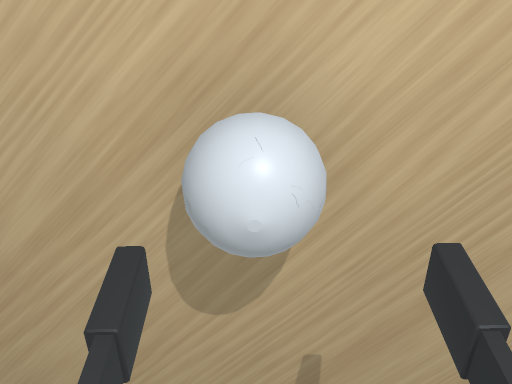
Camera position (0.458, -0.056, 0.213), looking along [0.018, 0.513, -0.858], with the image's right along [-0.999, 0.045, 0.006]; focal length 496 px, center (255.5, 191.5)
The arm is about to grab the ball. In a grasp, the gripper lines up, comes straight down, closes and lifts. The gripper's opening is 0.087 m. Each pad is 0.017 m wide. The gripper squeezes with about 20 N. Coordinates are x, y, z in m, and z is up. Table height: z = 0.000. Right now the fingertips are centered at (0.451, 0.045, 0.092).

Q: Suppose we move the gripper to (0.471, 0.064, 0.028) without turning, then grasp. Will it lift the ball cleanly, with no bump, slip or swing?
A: Yes
